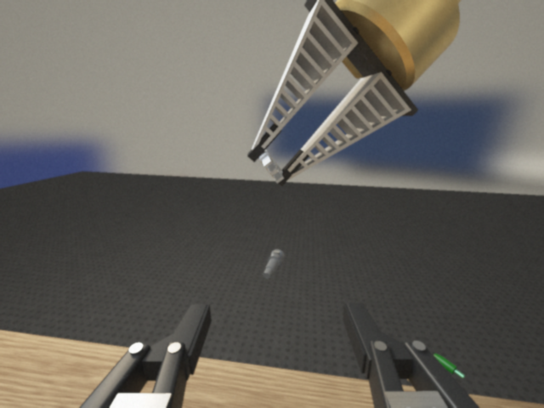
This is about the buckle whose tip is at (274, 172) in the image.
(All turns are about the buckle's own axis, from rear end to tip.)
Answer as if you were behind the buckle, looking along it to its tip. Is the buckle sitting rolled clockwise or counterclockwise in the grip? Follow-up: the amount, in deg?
11 deg counterclockwise

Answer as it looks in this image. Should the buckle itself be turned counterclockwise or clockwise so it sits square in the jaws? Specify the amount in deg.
11 deg counterclockwise

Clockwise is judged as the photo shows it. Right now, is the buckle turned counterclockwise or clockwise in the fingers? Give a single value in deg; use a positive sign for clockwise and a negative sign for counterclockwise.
11
